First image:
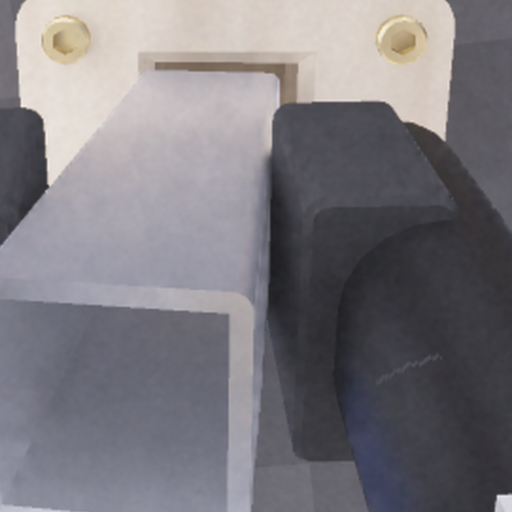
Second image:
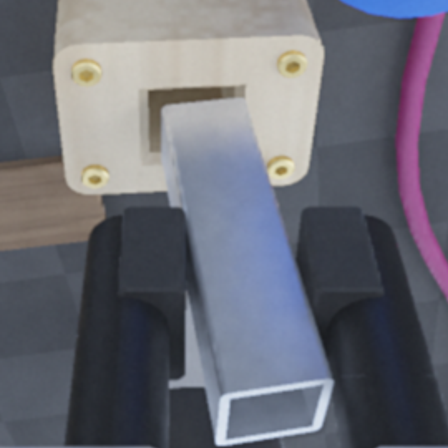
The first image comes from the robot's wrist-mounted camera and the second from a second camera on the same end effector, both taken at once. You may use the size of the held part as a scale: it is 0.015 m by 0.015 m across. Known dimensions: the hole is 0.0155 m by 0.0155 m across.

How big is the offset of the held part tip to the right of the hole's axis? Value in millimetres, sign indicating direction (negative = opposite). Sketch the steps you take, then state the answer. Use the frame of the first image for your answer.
Leading end at (208, 139), hole at (225, 134)
Gap along the axis ≈ 1.3 mm
Pushed straight in, it lands at (208, 134)
Its miss has a component of 17.2 px to the left
Scale that way ≈ 9.14 px/mm
Offset = 17.2 / 9.14 = 1.9 mm
=> -1.9

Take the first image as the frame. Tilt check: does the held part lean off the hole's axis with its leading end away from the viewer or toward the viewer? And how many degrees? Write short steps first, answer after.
If it were straight, the held part would be seen about 21° from end-on
It's seen about 17° from end-on
Its tail end leans 21 - 17 = 4° toward the viewer, so its leading end points away from the viewer
=> Away, 4°

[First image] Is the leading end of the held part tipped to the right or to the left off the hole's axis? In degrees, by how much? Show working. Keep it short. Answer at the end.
Leading end at (208, 139)
50 mm back along its center line: (117, 390)
If it were straight, that would be at (199, 454)
The difference has a component of 80.6 px to the left
At about 17.92 px/mm, that's 80.6 / 17.92 = 4.5 mm
Its tail end leans asin(4.5 / 50) = 5° that way, so its leading end points to the right
=> Right, 5°

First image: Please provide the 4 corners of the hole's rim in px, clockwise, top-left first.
(153, 66), (299, 67), (294, 200), (156, 198)

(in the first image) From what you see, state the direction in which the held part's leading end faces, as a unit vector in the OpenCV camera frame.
[0.15, -0.24, 0.96]

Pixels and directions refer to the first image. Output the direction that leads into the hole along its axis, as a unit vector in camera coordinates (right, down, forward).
[0.06, -0.32, 0.95]

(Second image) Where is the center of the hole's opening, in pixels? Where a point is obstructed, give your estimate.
(191, 126)

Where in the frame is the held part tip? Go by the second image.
(202, 131)

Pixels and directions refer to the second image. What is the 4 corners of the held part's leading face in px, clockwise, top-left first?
(161, 106), (246, 97), (240, 154), (161, 163)

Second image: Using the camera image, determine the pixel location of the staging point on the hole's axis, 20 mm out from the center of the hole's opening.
(201, 209)

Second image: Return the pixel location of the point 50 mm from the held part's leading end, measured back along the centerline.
(269, 397)

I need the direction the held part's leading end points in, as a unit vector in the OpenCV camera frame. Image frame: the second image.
[-0.16, -0.67, 0.73]

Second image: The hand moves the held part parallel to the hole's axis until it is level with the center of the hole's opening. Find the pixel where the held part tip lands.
(202, 125)

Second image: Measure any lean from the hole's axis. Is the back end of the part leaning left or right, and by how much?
Right, 5°

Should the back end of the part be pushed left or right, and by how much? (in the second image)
Left, 5°

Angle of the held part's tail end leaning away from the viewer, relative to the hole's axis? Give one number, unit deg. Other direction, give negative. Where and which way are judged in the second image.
5

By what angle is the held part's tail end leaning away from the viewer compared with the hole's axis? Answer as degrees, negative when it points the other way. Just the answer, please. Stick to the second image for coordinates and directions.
5
